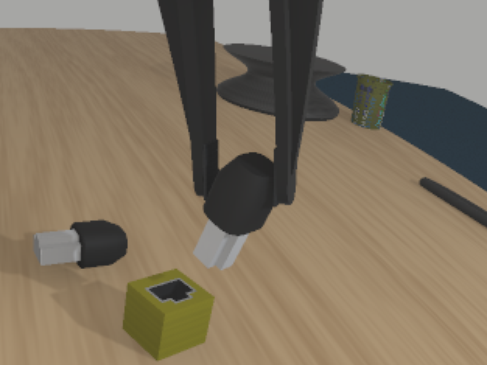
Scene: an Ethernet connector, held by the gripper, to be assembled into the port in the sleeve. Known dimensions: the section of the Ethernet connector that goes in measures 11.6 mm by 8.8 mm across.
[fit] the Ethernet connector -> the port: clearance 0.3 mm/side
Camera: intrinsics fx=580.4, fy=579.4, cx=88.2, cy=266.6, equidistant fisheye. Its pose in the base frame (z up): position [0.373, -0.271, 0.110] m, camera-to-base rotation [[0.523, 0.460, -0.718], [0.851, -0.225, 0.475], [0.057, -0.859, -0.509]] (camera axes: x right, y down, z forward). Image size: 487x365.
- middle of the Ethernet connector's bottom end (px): [213, 256]
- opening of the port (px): [171, 289]
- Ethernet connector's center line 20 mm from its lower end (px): [239, 202]
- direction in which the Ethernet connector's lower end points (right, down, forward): [-0.23, 0.70, 0.67]
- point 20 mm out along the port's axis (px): [179, 230]
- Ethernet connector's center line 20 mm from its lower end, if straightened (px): [224, 192]
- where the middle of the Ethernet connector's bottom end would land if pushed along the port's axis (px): [205, 294]
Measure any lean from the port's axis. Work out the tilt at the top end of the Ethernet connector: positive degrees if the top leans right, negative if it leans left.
+13°
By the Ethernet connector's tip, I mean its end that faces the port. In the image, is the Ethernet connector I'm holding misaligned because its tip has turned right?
No
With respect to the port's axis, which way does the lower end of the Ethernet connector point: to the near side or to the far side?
far side
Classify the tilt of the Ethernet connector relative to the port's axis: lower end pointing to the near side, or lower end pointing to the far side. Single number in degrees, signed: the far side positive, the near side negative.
+10
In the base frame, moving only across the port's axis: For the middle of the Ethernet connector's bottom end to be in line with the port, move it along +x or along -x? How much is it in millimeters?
-x, 7 mm
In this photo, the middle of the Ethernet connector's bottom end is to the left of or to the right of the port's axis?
right
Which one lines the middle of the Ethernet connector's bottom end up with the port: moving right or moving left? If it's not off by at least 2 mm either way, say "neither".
left
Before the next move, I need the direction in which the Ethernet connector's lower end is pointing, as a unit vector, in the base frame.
[-0.28, -0.03, -0.96]
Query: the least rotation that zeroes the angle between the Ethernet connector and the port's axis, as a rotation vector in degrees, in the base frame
[2, -16, 0]
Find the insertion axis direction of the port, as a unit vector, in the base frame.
[0.00, 0.00, -1.00]
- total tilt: 16°
